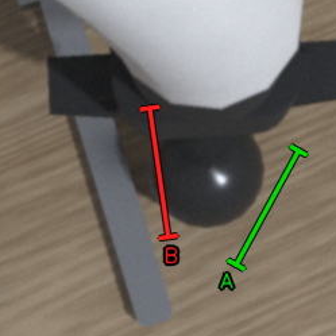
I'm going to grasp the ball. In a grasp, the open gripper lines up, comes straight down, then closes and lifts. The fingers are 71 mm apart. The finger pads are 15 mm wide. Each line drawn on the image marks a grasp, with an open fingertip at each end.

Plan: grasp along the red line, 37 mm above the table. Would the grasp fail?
Yes.
